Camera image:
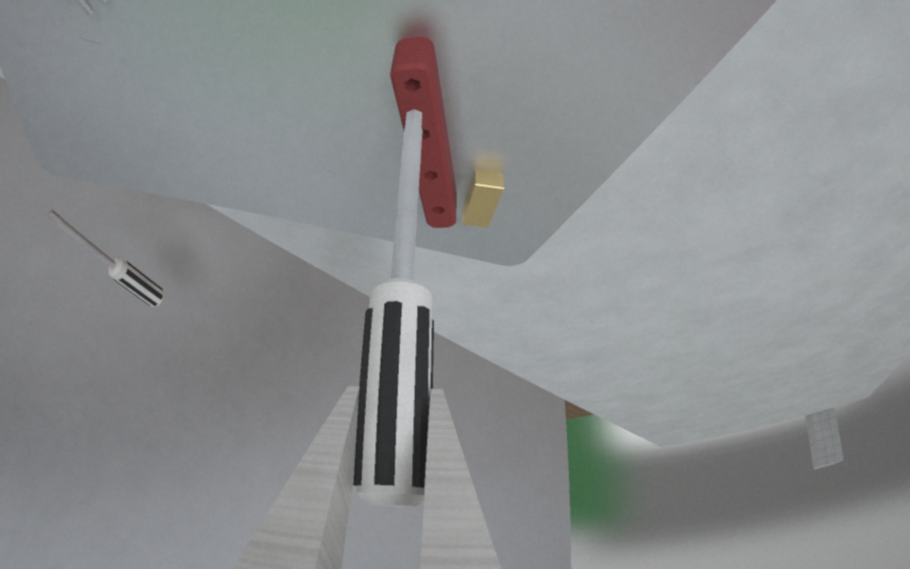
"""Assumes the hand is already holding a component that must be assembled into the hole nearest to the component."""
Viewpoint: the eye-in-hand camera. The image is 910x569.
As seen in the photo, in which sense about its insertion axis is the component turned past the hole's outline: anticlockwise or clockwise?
clockwise
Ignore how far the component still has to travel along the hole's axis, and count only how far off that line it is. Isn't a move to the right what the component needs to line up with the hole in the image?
No
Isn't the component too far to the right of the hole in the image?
Yes
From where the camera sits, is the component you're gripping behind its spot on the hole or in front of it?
Behind
